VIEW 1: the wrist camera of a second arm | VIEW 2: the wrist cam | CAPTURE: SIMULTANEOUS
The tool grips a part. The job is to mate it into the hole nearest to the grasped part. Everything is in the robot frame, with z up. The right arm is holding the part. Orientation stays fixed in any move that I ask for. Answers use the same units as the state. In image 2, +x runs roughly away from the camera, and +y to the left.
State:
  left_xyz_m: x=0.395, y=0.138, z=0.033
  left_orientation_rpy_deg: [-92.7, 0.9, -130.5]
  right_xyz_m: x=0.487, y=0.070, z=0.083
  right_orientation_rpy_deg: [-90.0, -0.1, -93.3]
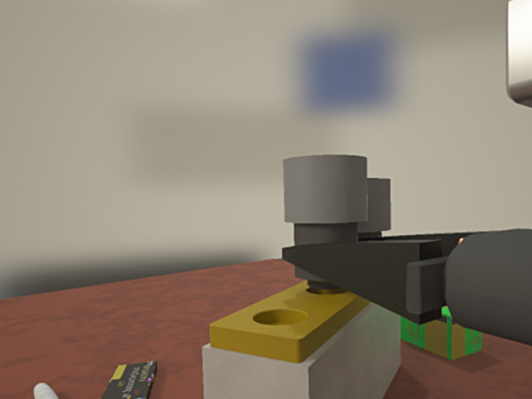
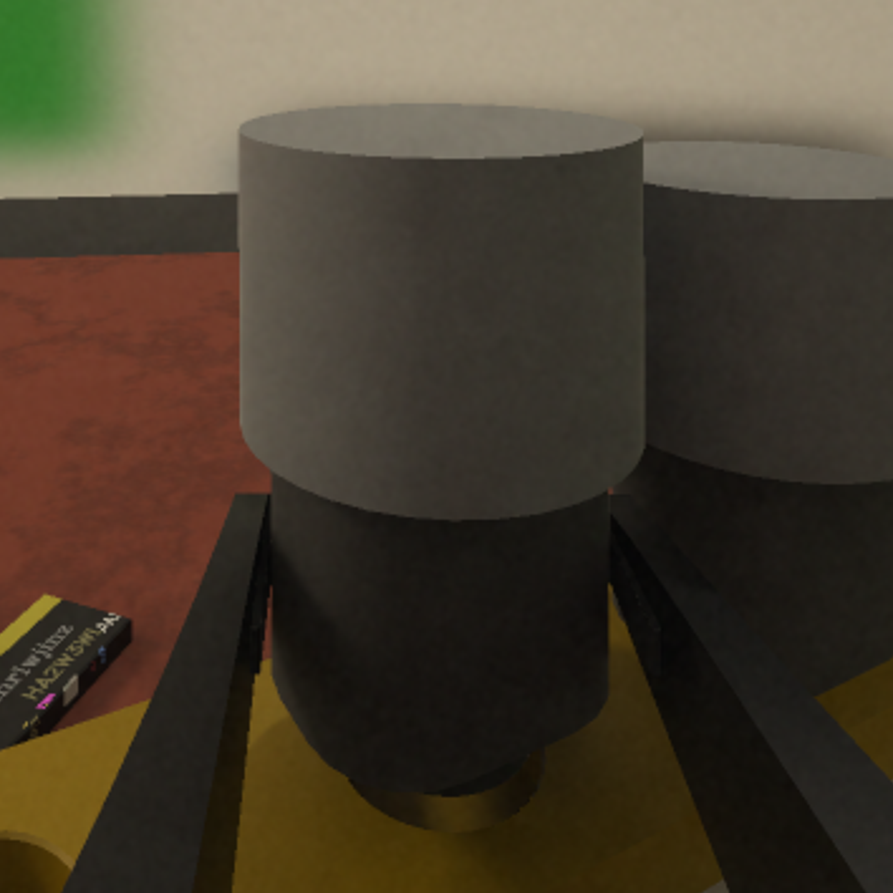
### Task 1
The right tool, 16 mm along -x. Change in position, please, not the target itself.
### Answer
x=-0.016, y=0.000, z=0.000
